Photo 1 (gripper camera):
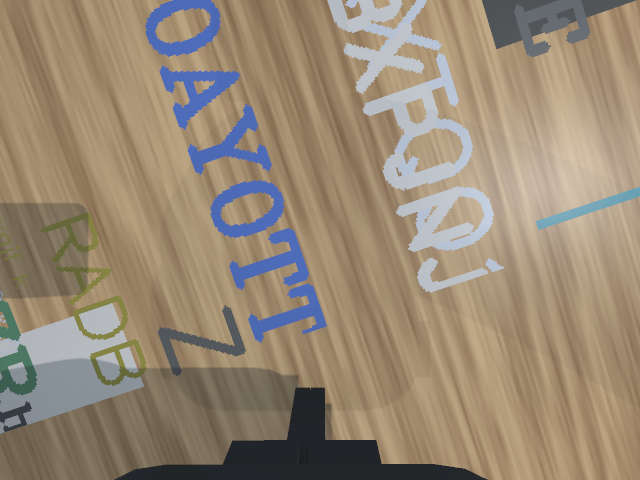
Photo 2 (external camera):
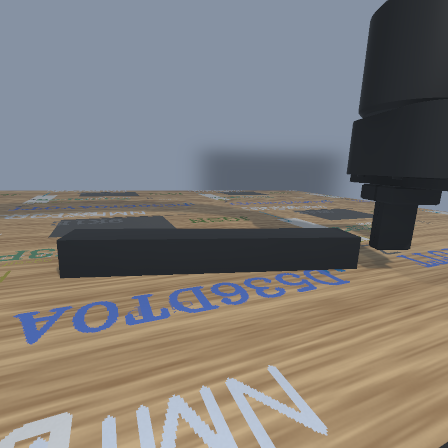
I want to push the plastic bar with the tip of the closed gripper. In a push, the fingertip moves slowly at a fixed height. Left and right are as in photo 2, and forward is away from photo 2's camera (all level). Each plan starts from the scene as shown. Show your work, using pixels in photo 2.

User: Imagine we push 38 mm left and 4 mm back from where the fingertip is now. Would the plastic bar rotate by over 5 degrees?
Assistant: Center of mass: [219, 249]
Path: [388, 248] to [335, 248]
The line of the push goes through the center of mass.
That leaves almost no lever to turn it.
Answer: No.

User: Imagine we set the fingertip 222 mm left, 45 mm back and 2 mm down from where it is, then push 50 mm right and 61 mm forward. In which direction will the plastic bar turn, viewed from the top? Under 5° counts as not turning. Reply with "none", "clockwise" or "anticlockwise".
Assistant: Center of mass: [219, 249]
Path: [7, 264] to [142, 237]
Looking along the push, its line passes 62 mm left of the center of mass.
Pushing on the left turns it clockwise.
Answer: clockwise

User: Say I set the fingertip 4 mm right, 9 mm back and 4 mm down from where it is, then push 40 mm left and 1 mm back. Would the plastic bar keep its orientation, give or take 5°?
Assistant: Center of mass: [219, 249]
Path: [403, 258] to [342, 256]
The line of the push goes through the center of mass.
That leaves almost no lever to turn it.
Answer: Yes.

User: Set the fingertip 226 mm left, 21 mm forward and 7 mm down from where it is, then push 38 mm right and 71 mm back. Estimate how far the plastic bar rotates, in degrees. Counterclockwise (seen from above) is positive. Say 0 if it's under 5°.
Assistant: Center of mass: [219, 249]
Path: [72, 238] to [69, 278]
Looking along the push, its line passes 83 mm right of the center of mass.
Pushing on the right turns it counterclockwise.
Answer: 22

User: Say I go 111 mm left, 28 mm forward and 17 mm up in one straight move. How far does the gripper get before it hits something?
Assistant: Path of the gripper's tip: [388, 248] to [225, 211]
Height above the table: 12 mm to 29 mm
After 16 mm, a finger hits the plastic bar at [352, 234].
Answer: About 16 mm

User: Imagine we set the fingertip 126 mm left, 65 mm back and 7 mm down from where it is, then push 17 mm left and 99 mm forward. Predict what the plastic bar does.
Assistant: Center of mass: [219, 249]
Path: [190, 297] to [184, 238]
Looking along the push, its line passes 21 mm left of the center of mass.
Pushing on the left turns it clockwise.
Answer: It slides, and turns clockwise by about 40° (seen from above).
